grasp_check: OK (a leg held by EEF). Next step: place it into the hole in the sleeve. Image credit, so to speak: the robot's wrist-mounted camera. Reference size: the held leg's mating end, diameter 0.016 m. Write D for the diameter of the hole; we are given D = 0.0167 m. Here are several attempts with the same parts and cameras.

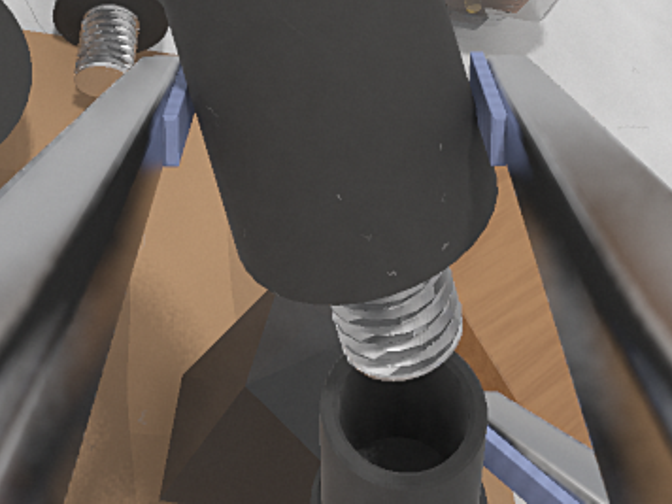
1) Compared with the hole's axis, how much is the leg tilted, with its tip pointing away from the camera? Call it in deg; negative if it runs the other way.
-9
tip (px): (403, 333)
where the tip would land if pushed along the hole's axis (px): (402, 371)

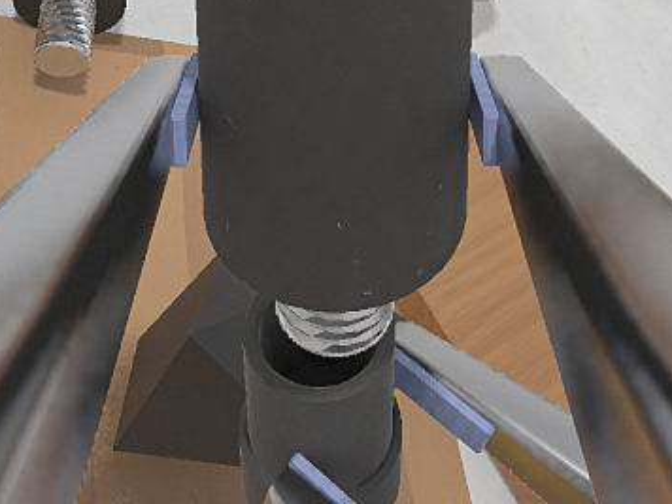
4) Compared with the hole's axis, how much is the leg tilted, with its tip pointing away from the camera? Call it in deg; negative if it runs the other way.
0
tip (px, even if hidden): (335, 306)
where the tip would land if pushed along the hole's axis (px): (335, 343)

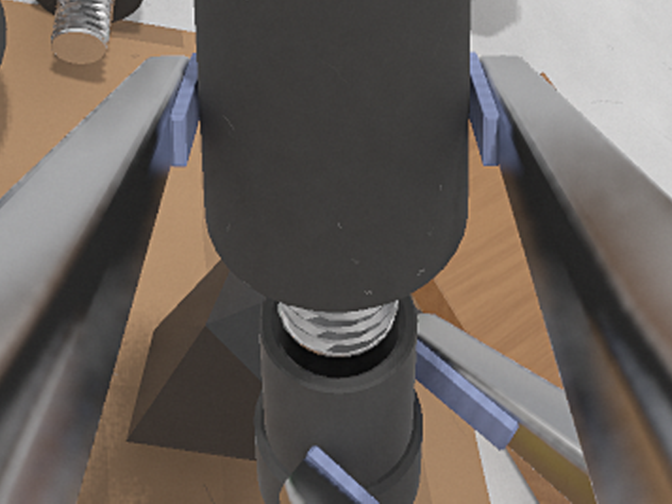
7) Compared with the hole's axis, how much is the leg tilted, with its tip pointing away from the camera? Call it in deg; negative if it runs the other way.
0
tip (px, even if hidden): (338, 306)
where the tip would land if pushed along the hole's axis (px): (338, 317)

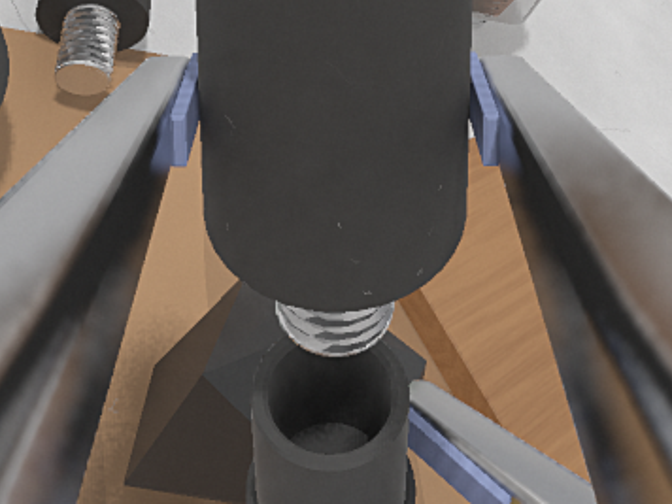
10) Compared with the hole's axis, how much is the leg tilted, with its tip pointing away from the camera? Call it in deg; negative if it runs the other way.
0
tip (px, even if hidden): (335, 306)
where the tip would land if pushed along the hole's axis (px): (335, 353)

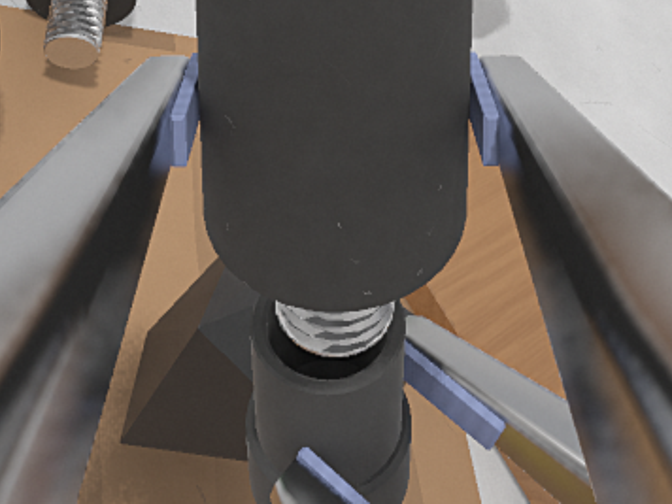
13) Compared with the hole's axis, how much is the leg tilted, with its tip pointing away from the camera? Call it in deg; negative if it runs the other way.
0
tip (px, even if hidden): (335, 306)
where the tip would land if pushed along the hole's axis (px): (335, 330)

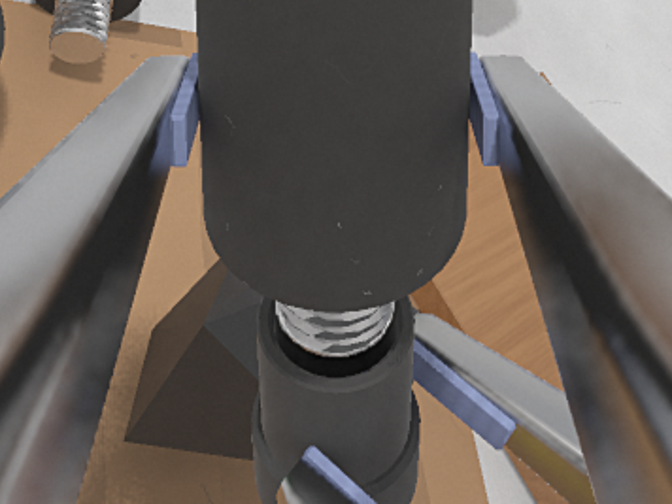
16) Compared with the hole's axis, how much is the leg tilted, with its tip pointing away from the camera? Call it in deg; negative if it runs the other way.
0
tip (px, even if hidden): (335, 306)
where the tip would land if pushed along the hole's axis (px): (335, 317)

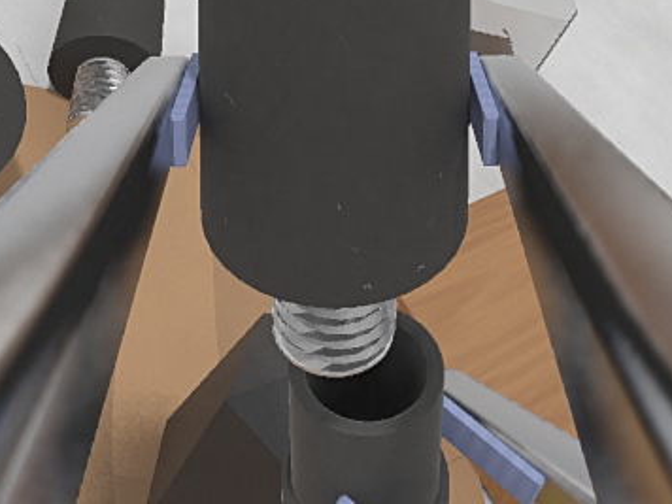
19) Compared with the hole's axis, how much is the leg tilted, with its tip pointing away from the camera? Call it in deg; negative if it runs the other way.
-1
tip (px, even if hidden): (334, 328)
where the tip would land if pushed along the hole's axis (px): (334, 387)

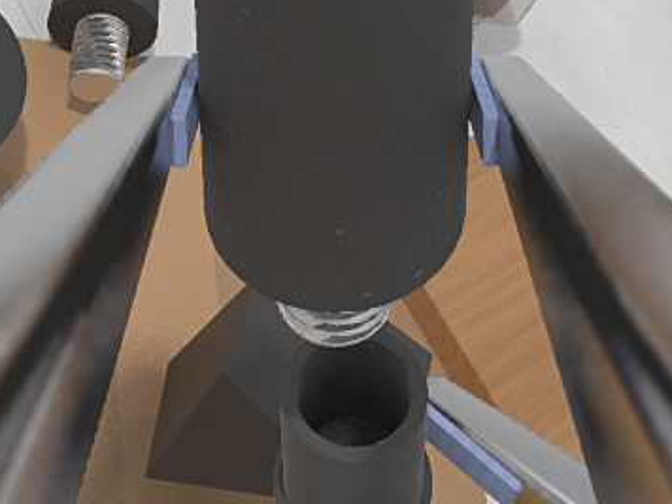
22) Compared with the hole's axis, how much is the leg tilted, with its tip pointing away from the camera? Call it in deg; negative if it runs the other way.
3
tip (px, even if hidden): (335, 295)
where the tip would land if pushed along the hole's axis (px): (335, 384)
